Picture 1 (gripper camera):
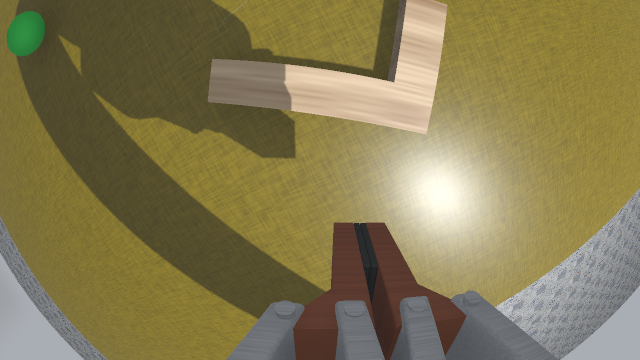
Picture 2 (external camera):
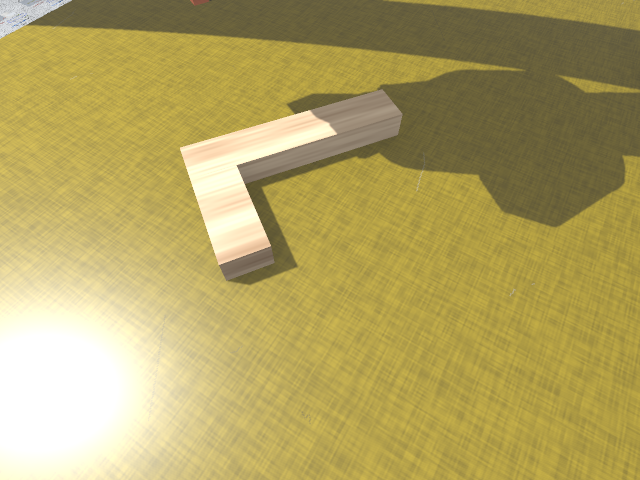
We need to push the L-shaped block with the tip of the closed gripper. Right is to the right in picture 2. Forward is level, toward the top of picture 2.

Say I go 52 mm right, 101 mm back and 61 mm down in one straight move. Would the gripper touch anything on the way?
No
